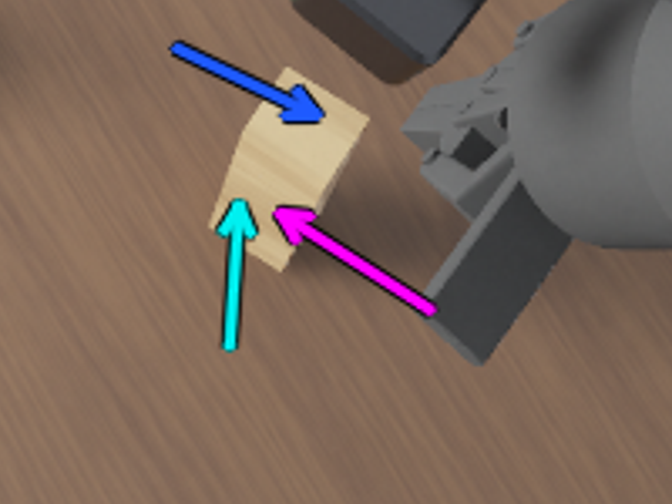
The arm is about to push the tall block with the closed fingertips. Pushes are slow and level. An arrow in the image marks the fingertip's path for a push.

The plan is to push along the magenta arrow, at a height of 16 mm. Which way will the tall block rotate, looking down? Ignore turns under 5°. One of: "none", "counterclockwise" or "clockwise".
none

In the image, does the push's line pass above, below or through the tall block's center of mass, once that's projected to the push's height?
Through it

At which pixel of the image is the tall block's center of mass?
(283, 176)
